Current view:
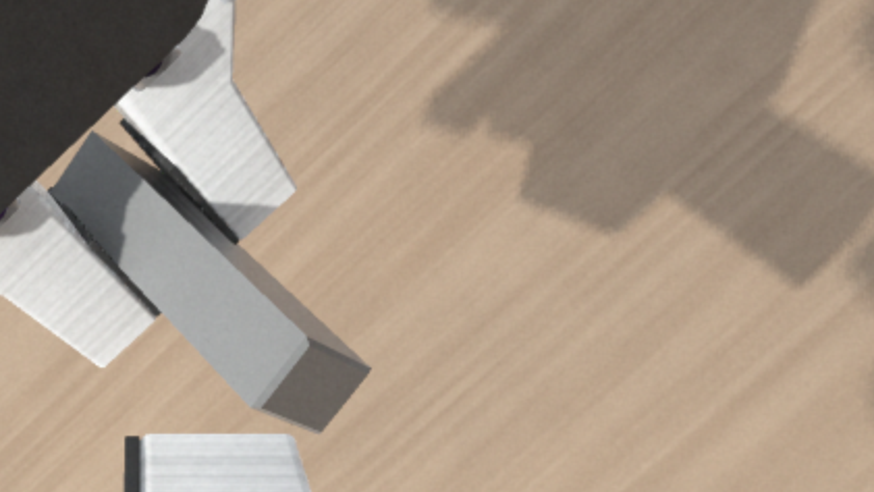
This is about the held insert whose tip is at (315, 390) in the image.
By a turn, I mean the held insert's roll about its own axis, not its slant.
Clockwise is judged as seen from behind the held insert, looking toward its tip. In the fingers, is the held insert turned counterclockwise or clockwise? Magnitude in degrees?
14° clockwise
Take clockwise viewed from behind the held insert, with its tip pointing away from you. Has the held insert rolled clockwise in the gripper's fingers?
Yes
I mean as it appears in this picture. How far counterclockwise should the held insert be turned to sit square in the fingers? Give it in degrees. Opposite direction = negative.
-14
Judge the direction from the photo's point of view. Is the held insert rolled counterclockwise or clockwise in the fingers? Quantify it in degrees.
14° counterclockwise
